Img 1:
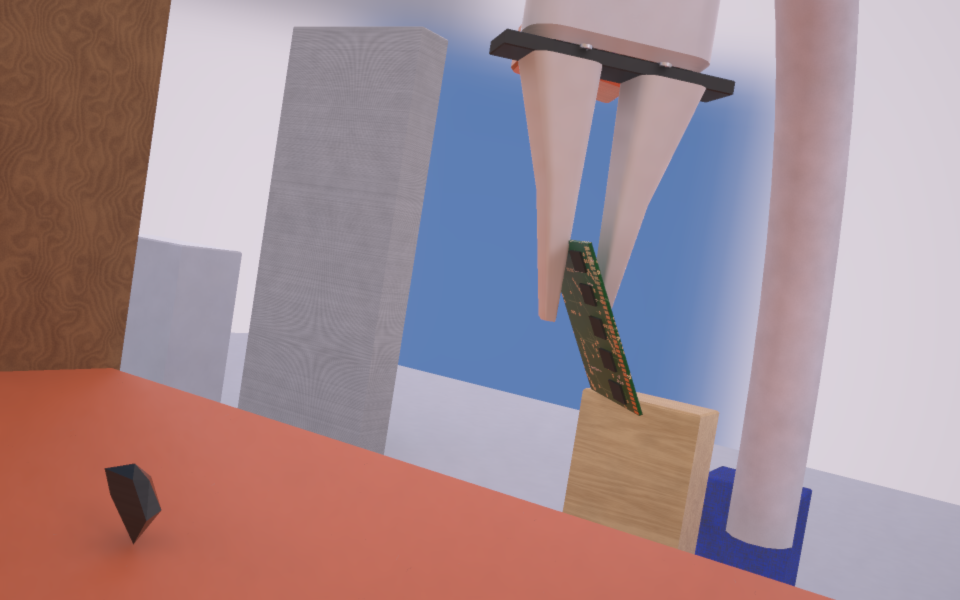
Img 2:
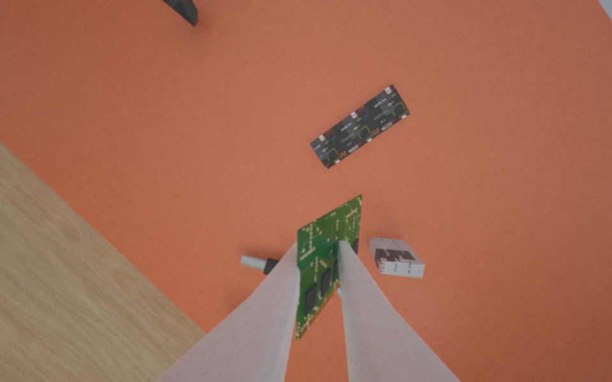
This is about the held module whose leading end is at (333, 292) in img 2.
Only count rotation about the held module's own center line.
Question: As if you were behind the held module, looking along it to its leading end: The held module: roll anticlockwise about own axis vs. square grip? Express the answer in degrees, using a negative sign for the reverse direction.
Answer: -28
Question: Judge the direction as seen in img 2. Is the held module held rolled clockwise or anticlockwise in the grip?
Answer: clockwise
